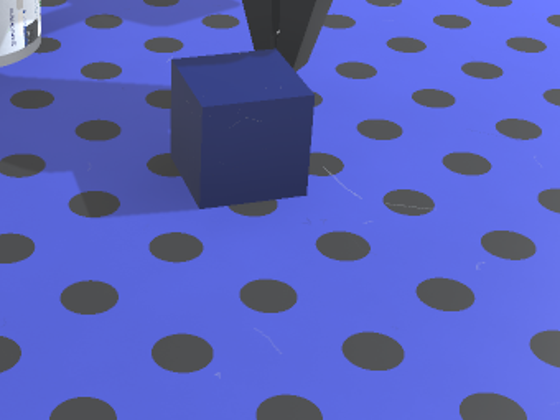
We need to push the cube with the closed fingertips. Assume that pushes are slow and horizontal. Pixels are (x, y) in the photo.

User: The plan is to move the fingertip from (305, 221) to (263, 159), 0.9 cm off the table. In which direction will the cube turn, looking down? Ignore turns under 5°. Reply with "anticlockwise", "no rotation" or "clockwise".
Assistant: anticlockwise
